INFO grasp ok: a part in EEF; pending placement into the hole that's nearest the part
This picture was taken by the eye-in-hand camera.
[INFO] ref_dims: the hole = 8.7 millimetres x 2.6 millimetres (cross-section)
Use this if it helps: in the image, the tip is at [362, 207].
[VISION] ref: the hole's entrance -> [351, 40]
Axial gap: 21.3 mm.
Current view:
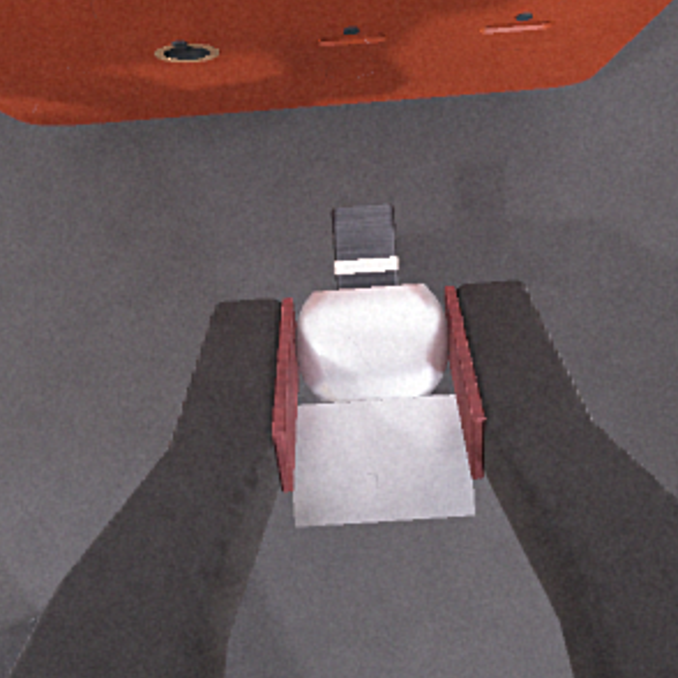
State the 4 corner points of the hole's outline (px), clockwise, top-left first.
[317, 39], [385, 34], [385, 40], [318, 45]

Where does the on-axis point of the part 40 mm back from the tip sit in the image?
[383, 502]

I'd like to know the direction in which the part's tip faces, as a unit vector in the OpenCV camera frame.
[-0.07, -1.00, -0.03]

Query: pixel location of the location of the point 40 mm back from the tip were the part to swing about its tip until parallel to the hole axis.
[383, 502]

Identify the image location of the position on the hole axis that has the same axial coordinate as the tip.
[363, 204]

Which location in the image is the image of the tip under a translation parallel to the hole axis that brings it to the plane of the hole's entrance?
[350, 47]

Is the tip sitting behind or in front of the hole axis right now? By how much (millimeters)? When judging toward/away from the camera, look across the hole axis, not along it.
Behind, 3 mm

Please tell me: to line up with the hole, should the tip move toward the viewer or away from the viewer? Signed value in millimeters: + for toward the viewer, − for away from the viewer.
3

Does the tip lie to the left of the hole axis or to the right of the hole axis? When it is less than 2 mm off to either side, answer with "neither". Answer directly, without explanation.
neither

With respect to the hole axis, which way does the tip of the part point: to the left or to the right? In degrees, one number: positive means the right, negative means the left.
0
